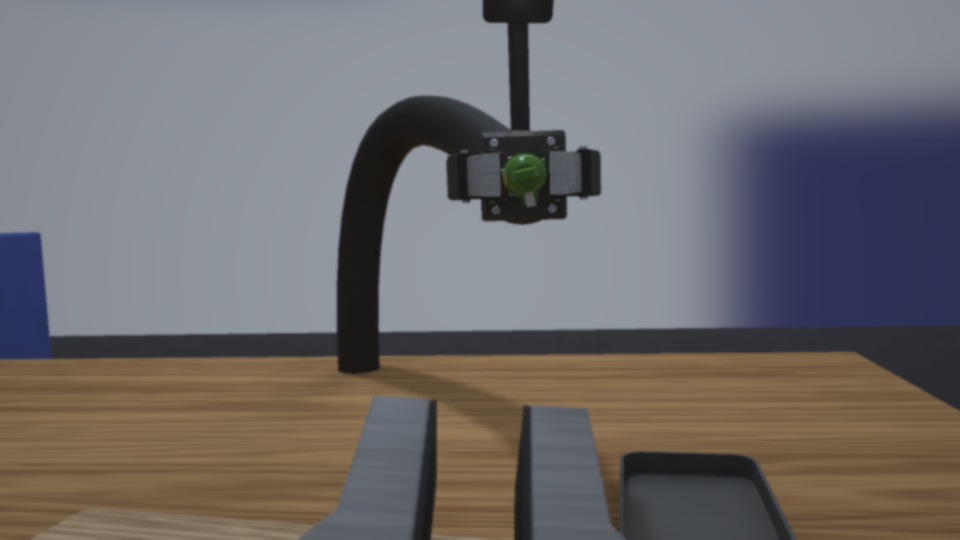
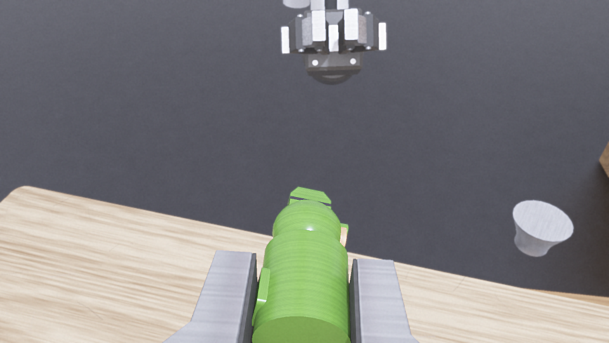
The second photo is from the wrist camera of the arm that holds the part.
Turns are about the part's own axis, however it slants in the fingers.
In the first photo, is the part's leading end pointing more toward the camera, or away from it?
Toward
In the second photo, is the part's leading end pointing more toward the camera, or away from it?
Away
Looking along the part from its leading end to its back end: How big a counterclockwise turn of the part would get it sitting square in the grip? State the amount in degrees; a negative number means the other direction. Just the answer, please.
-11
